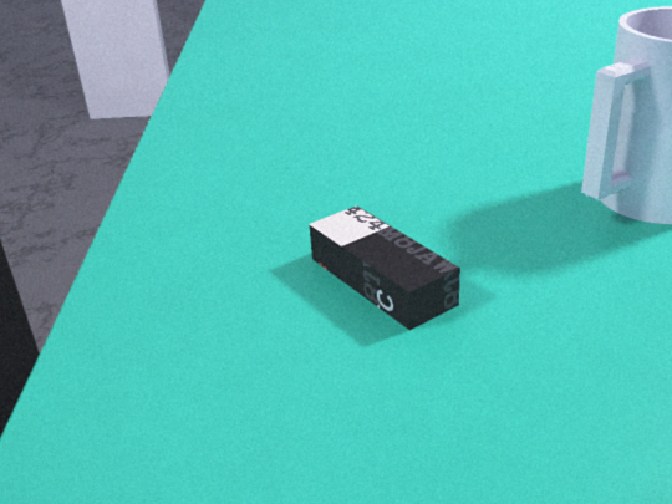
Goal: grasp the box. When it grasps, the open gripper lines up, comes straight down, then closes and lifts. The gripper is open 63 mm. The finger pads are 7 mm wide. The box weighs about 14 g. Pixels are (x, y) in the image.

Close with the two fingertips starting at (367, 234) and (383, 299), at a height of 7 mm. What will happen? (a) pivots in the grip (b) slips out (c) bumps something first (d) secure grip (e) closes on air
c
